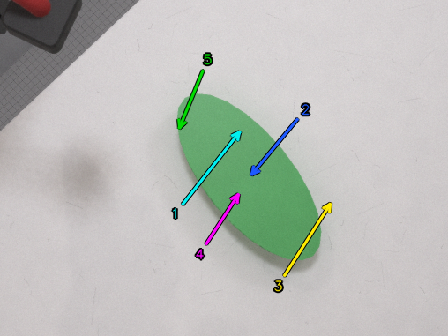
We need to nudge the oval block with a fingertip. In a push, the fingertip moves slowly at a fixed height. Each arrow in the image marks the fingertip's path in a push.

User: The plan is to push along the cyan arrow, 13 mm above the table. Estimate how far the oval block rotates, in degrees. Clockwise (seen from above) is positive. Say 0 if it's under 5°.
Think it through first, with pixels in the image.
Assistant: The push goes from (182, 204) to (239, 132).
In the image, it goes mostly up.
The center of mass is at (247, 177).
The push's line passes left of the center of mass.
Pushing up, left of the center of mass, turns it clockwise.
Answer: 41
